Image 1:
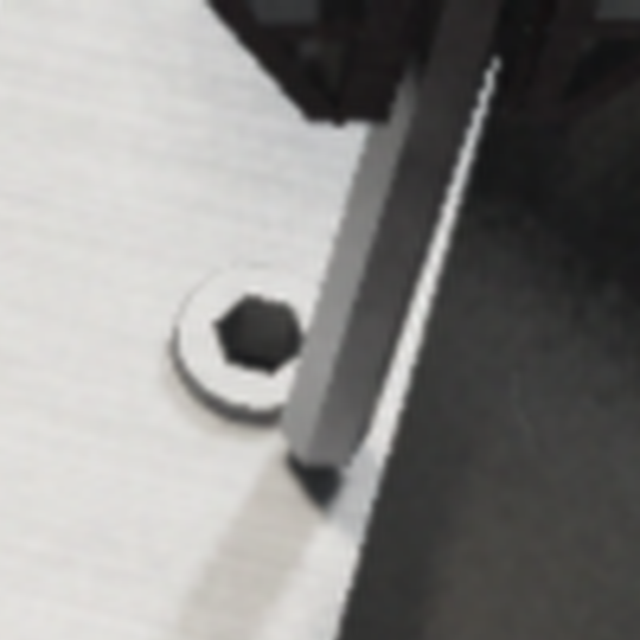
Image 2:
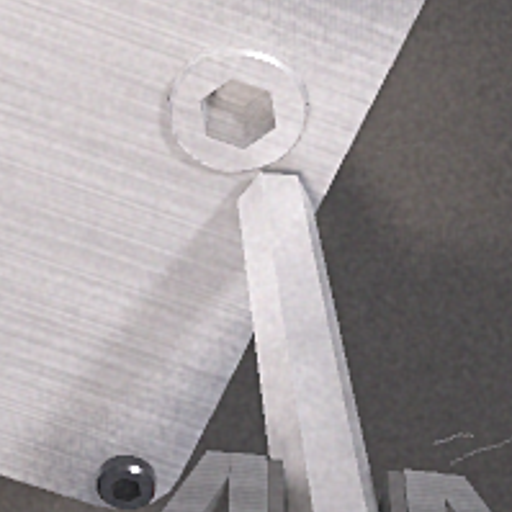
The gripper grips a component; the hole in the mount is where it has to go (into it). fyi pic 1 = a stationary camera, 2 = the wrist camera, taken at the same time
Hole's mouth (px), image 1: [259, 334]
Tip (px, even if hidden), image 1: [323, 433]
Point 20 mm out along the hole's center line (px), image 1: [290, 191]
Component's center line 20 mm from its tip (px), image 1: [371, 280]
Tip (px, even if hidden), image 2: [274, 200]
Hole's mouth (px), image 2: [238, 114]
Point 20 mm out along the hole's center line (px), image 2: [237, 227]
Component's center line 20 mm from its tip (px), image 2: [293, 311]
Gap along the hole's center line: 0.4 mm
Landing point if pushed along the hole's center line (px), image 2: [274, 198]
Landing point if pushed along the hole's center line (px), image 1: [322, 436]
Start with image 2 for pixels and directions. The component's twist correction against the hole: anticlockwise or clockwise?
The twist correction is clockwise.
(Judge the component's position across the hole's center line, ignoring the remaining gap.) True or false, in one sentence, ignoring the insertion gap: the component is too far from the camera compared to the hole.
True, it is too far from the camera.
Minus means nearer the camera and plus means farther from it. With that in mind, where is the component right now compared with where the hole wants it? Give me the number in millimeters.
+9.6 mm
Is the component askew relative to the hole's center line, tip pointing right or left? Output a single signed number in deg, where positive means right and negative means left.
-4
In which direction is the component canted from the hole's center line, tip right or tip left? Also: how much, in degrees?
4 degrees left
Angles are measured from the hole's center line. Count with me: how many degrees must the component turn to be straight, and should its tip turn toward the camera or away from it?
3 degrees, toward the camera.
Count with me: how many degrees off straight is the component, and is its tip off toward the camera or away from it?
3 degrees, away from the camera.
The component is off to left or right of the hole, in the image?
Right
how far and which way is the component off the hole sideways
3.4 mm right
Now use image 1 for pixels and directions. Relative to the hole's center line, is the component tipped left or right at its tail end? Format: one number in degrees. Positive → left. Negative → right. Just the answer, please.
-2
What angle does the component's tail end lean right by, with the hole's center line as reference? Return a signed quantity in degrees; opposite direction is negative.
2
